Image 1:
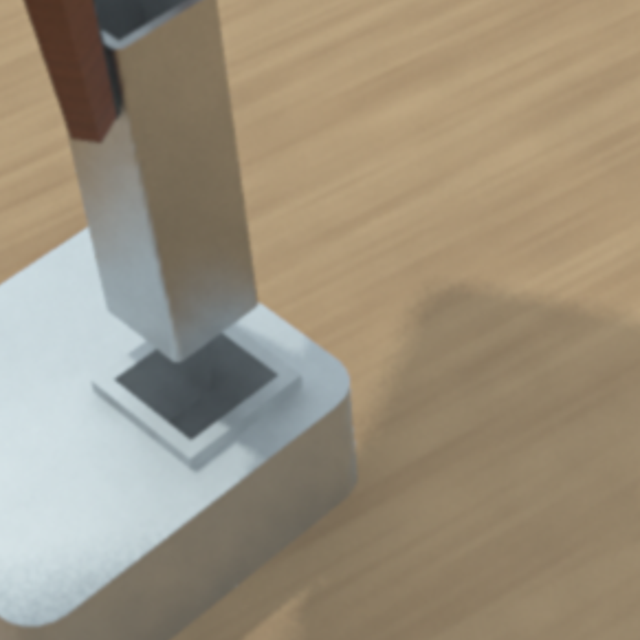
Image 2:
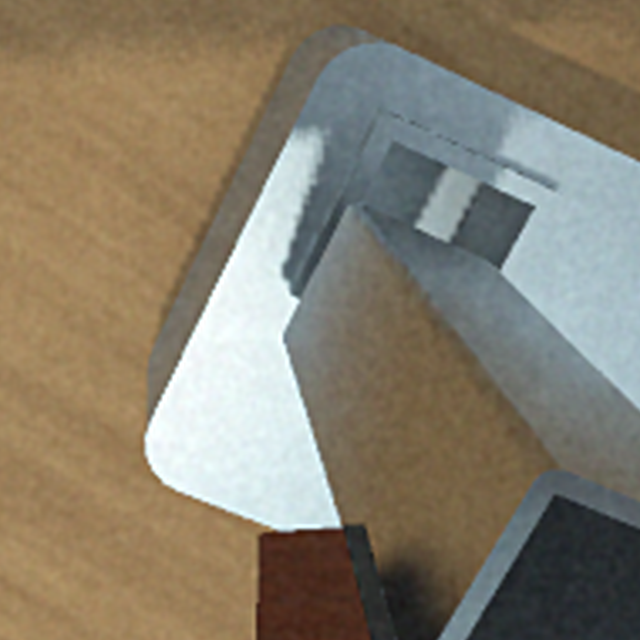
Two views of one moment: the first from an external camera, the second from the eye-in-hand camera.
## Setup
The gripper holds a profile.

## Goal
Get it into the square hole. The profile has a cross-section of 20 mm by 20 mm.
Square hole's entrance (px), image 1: [196, 377]
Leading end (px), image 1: [182, 305]
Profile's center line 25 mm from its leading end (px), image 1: [163, 201]
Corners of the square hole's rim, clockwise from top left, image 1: [112, 379], [201, 316], [279, 375], [191, 441]
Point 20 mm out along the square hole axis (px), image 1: [182, 299]
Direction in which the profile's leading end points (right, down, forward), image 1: [0.00, 0.62, 0.79]
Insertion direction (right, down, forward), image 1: [0.00, 0.62, 0.79]
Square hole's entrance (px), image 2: [426, 246]
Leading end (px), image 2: [386, 303]
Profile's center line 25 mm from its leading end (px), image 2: [436, 383]
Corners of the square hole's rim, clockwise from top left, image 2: [392, 140], [535, 206], [458, 345], [318, 284]
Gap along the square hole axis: 10 mm
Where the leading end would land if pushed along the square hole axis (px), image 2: [371, 278]
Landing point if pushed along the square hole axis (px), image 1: [189, 343]

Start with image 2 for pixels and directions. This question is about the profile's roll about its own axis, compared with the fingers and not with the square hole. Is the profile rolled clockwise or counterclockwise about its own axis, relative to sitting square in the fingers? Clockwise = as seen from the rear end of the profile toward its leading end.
Clockwise

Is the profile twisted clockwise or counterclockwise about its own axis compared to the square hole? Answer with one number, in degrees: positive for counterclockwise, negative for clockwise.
0

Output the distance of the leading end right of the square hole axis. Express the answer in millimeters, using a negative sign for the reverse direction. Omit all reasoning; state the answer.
-7

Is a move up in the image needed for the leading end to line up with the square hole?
Yes
